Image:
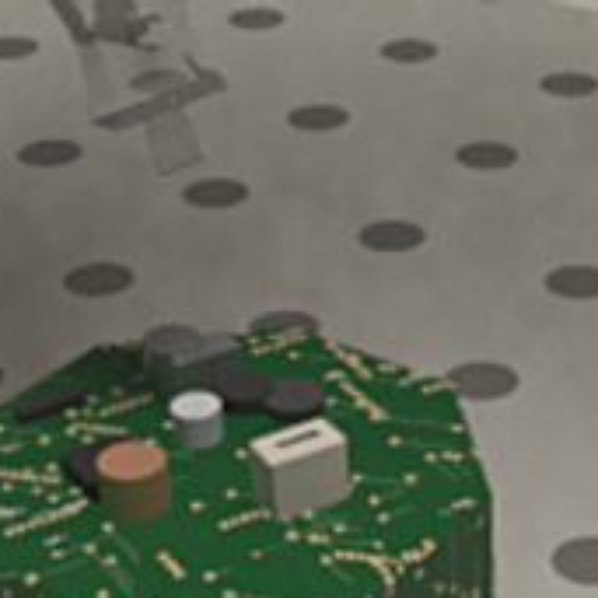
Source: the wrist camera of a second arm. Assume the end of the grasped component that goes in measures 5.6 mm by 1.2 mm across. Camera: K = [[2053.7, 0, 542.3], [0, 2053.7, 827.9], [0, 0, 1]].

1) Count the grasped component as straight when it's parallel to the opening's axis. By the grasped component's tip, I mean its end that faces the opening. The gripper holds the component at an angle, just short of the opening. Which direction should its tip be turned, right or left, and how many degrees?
Left, 14 degrees
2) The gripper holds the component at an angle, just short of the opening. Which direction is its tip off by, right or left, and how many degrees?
Right, 14 degrees
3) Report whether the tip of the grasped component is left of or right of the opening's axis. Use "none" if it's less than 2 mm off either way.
left
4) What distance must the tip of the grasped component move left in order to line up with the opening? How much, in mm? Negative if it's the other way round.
-10.1
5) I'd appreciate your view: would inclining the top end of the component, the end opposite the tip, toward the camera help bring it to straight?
Yes
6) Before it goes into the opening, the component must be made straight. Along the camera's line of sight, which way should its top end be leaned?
Toward the camera
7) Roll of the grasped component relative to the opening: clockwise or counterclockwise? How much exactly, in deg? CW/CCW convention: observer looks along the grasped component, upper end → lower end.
Unclear from this view: somewhere between 19 deg clockwise and 12 deg counterclockwise. I'd look again from closer, or from another side.
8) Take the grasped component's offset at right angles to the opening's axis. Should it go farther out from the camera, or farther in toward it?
Farther in toward the camera, 21.2 mm.
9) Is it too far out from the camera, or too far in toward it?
Too far out from the camera, 21.2 mm.
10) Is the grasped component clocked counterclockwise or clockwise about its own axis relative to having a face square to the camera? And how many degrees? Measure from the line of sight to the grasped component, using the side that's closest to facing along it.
Can't tell exactly from this view: probably between 9 deg counterclockwise and 40 deg counterclockwise. A closer look or another angle would help.
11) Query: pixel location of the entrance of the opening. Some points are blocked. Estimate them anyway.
(297, 439)
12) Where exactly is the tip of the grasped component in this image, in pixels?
(181, 166)
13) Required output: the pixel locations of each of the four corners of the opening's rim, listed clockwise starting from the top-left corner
(272, 443), (316, 428), (322, 434), (278, 449)
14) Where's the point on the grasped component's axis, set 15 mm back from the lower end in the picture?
(132, 32)
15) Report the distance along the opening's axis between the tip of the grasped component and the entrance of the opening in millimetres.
23.5 mm
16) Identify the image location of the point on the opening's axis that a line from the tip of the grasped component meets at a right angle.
(282, 248)
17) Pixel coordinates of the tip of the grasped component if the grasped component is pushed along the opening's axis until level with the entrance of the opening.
(202, 351)
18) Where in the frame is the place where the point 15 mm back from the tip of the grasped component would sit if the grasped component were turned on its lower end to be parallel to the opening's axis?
(166, 34)
